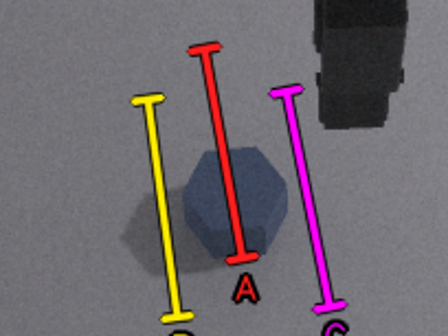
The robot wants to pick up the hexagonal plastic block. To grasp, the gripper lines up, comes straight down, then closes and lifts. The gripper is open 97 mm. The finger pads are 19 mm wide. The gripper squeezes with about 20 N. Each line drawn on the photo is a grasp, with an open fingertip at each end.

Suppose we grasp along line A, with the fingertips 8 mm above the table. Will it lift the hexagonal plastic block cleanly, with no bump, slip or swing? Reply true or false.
true
